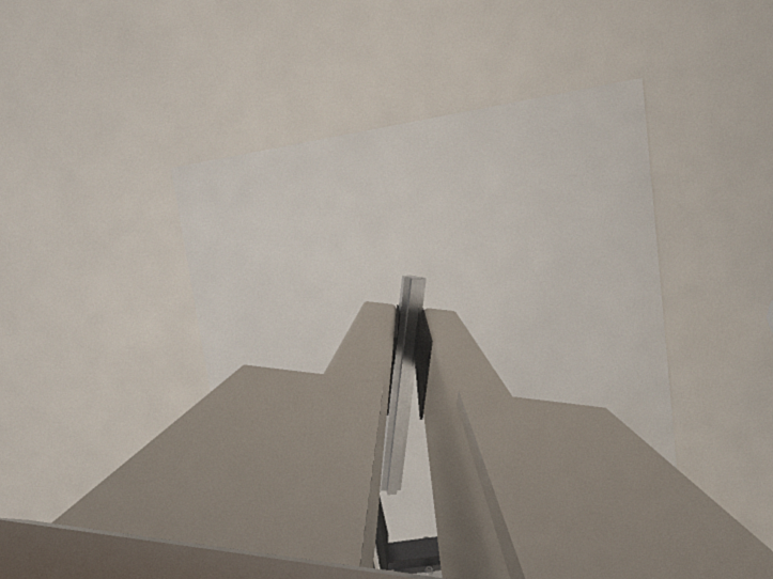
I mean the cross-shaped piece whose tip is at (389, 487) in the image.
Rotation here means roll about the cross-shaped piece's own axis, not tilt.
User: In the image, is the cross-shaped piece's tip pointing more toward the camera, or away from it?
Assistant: Away

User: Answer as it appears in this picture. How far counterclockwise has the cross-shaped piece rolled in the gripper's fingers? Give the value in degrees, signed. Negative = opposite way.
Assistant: 14
